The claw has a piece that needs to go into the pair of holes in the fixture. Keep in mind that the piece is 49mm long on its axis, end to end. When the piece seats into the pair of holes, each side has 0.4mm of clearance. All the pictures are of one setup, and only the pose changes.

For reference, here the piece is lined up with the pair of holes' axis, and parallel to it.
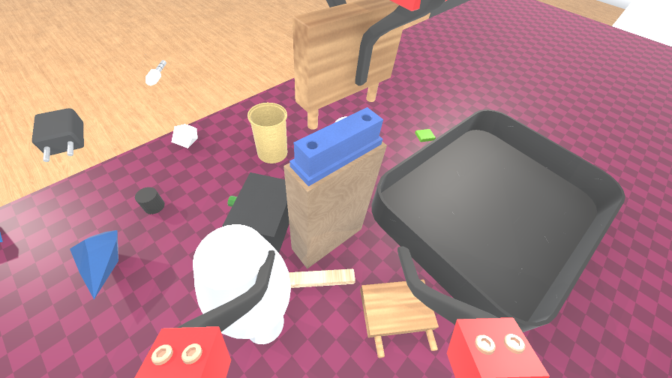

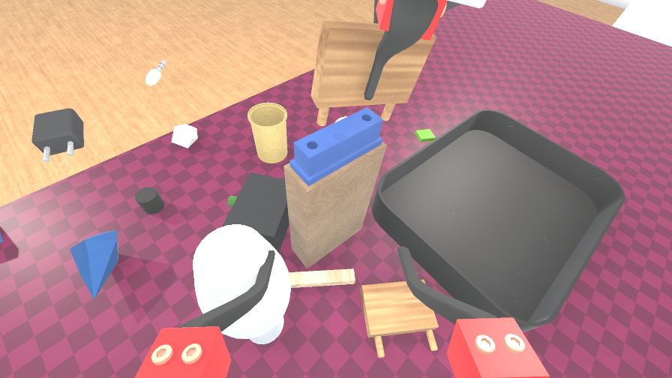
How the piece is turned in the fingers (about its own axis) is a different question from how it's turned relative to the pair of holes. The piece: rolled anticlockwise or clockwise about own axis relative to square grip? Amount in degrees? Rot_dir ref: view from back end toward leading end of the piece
22 degrees anticlockwise
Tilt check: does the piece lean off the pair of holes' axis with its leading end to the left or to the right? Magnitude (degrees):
6 degrees left
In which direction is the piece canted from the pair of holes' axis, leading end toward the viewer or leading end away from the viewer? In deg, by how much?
3 degrees toward
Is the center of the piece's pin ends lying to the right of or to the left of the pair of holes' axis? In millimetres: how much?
6.6 mm right
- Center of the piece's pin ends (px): (354, 121)

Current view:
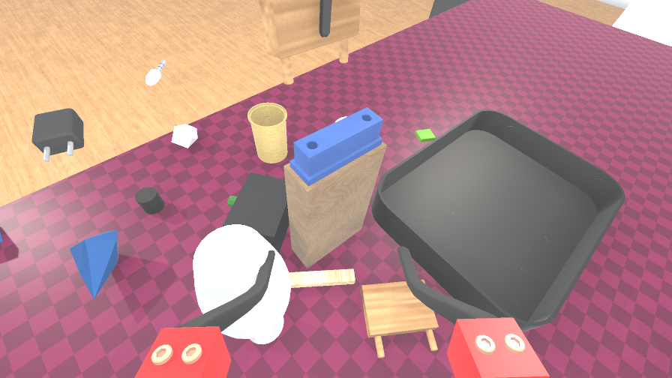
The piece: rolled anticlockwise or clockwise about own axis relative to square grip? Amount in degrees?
24 degrees anticlockwise
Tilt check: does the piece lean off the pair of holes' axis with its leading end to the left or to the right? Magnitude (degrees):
5 degrees right
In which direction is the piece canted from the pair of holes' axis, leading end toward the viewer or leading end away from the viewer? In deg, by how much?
9 degrees toward
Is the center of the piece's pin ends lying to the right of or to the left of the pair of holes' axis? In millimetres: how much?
14.6 mm left
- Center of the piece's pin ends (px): (318, 71)

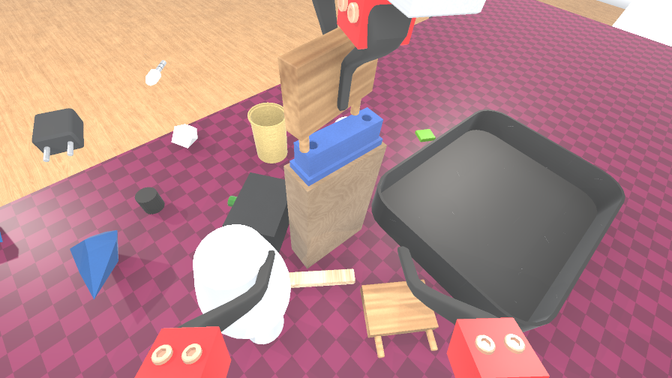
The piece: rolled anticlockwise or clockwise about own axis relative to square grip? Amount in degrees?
28 degrees anticlockwise
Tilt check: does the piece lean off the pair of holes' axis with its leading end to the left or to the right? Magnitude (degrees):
1 degree right
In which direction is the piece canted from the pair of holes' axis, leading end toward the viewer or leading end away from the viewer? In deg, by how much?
2 degrees away
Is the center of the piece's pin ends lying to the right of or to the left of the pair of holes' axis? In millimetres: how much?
5.3 mm left
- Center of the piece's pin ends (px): (331, 130)

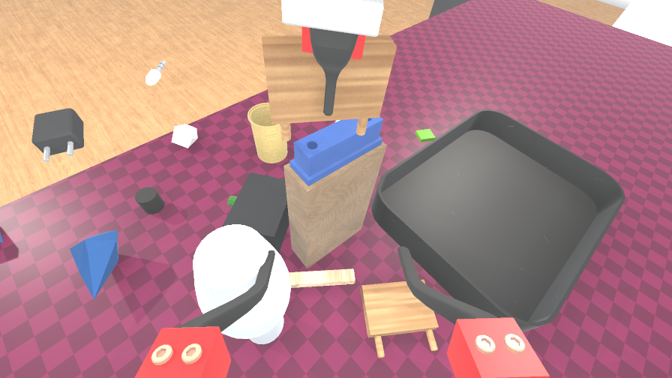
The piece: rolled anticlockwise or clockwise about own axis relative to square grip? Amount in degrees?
15 degrees anticlockwise
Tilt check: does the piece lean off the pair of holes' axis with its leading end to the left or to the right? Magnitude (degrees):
0 degrees
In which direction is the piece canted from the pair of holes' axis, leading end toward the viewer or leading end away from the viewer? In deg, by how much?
0 degrees
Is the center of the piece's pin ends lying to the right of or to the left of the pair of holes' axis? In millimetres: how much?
8.7 mm left
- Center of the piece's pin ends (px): (324, 136)

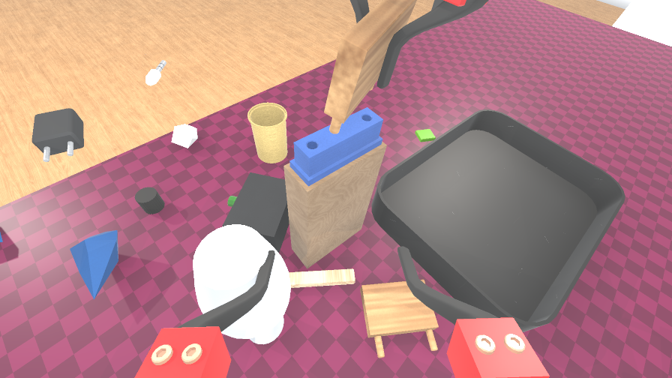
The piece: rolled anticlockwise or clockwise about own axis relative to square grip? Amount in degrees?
22 degrees anticlockwise
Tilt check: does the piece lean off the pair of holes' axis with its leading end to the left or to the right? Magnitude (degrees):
8 degrees left
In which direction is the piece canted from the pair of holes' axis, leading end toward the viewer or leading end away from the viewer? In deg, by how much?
7 degrees away
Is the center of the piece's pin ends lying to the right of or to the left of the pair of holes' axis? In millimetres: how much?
4.3 mm right
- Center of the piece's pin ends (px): (352, 107)

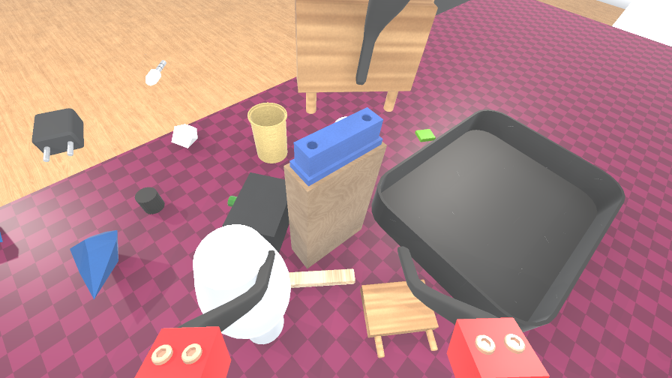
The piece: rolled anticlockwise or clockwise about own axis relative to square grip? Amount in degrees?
9 degrees anticlockwise
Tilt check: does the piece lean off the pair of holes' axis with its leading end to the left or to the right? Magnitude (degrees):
0 degrees
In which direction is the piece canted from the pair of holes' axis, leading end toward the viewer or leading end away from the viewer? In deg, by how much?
0 degrees
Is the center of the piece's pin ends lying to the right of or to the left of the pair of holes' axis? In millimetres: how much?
3.4 mm right
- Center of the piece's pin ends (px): (350, 110)

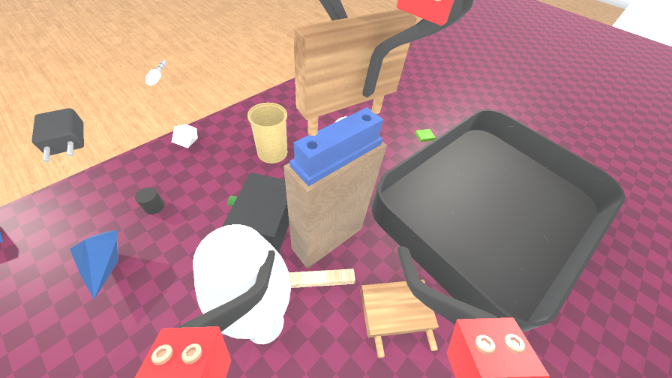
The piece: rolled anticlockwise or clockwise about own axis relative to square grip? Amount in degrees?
20 degrees clockwise
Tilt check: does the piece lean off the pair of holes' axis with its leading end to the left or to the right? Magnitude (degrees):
0 degrees
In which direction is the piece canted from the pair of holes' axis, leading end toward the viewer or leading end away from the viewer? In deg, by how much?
0 degrees
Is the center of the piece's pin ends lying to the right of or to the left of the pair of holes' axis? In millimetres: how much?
1.9 mm right
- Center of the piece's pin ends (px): (345, 122)
